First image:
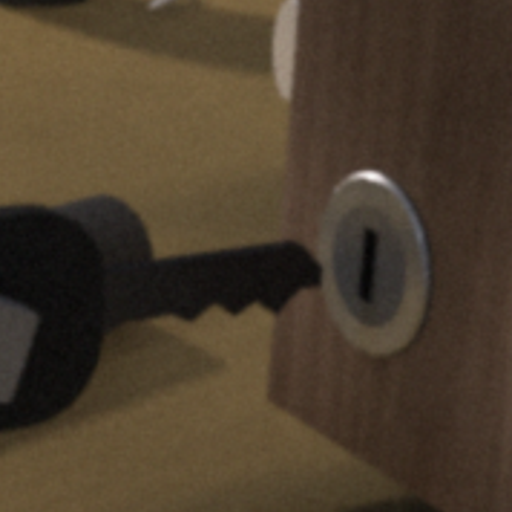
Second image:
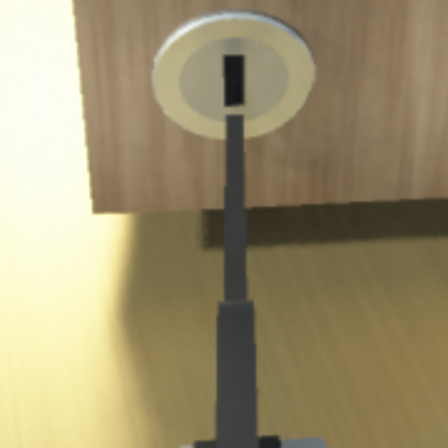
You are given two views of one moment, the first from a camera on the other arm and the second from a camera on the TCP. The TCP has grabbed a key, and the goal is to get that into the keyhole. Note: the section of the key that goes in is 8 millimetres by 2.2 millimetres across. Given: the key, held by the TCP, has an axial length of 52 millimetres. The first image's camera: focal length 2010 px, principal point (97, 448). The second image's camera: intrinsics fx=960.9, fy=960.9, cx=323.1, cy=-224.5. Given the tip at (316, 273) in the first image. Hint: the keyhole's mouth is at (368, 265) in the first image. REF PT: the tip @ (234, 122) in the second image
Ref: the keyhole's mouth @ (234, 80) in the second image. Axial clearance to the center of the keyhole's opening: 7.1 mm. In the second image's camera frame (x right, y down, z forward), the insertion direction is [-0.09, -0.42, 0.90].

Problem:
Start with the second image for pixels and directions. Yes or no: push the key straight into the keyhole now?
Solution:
Yes. It's lined up and straight, so guide it straight in.
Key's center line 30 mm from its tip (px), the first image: (81, 309)
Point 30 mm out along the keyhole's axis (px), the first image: (139, 300)
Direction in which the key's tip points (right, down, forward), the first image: [0.87, -0.16, 0.46]
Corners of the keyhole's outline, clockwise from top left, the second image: (223, 55), (244, 54), (244, 105), (223, 106)
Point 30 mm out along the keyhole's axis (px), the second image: (235, 293)
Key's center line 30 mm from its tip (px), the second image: (236, 363)
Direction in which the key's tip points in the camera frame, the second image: [-0.09, -0.42, 0.90]
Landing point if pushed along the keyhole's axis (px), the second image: (234, 80)
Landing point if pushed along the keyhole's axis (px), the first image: (368, 265)
